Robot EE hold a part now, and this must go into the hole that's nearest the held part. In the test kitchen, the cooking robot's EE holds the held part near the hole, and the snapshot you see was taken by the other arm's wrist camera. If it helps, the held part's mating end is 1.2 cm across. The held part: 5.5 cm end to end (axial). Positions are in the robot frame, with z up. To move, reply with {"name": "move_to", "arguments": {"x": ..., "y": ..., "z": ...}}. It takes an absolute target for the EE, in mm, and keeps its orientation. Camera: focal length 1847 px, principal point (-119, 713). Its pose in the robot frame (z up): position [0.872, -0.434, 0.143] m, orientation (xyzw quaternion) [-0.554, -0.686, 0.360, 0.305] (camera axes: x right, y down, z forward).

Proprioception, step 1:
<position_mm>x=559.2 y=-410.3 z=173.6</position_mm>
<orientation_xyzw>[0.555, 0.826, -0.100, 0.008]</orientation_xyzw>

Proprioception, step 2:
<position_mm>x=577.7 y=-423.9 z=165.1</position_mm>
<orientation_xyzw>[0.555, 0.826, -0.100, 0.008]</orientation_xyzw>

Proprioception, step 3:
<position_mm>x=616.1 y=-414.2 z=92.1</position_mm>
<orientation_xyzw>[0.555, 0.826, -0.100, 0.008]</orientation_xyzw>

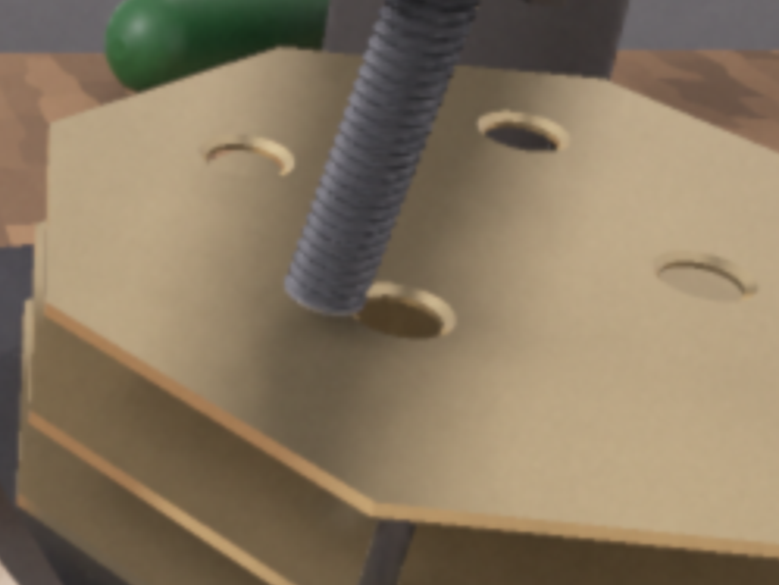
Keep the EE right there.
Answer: {"name": "move_to", "arguments": {"x": 616.1, "y": -414.2, "z": 92.1}}
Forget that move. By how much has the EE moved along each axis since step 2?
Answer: x=38.4 y=9.7 z=-73.0
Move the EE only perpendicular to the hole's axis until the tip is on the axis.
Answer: {"name": "move_to", "arguments": {"x": 611.1, "y": -402.5, "z": 91.9}}
